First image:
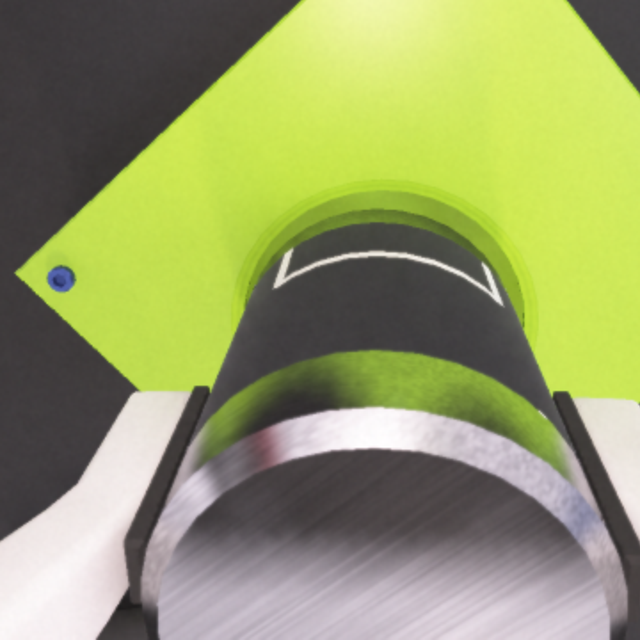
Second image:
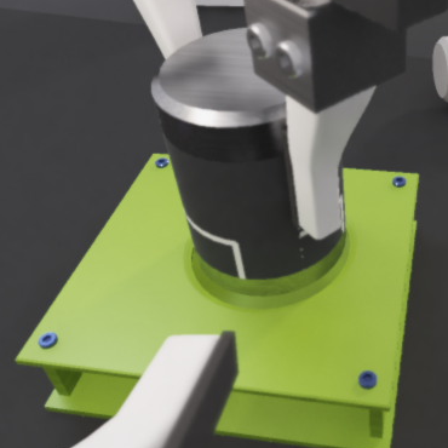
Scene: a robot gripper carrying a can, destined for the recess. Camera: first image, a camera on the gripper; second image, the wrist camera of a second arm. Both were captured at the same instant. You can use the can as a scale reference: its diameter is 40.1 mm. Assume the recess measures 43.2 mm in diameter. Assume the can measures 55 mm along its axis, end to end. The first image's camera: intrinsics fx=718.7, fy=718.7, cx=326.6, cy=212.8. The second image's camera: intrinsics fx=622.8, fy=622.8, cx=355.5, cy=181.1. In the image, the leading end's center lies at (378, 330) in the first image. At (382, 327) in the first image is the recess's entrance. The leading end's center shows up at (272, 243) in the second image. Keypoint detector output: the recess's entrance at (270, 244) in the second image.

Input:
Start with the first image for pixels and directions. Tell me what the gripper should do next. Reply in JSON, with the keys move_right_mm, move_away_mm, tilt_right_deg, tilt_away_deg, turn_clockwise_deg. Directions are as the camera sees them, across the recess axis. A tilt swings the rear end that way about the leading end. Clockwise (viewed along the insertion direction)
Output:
{"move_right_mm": 0.7, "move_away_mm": -0.2, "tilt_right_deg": 0, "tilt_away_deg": 0, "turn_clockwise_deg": 0}
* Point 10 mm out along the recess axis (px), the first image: (383, 359)
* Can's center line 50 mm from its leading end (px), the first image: (378, 593)
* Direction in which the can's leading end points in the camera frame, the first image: [0.07, -0.30, 0.95]
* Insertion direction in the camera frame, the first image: [0.06, -0.31, 0.95]
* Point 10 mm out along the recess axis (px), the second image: (266, 217)
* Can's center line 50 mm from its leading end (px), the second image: (247, 84)
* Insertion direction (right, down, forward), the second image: [0.02, 0.77, 0.64]
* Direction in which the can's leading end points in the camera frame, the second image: [0.03, 0.77, 0.64]
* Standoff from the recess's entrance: 0.7 mm
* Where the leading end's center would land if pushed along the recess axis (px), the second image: (272, 245)
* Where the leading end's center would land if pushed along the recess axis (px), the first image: (378, 328)

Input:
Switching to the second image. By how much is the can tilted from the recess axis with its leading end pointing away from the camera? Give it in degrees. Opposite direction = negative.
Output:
0.5
